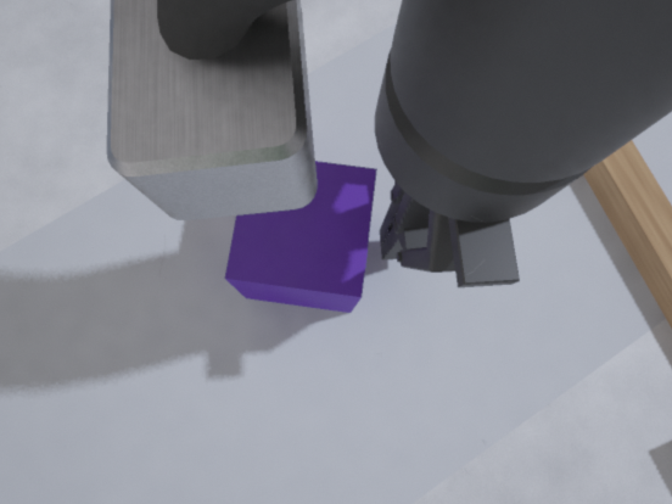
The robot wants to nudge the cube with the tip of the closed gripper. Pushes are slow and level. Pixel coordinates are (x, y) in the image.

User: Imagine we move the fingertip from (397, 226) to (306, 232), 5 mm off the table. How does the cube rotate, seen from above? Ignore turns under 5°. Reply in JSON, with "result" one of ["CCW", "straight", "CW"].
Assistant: {"result": "CCW"}
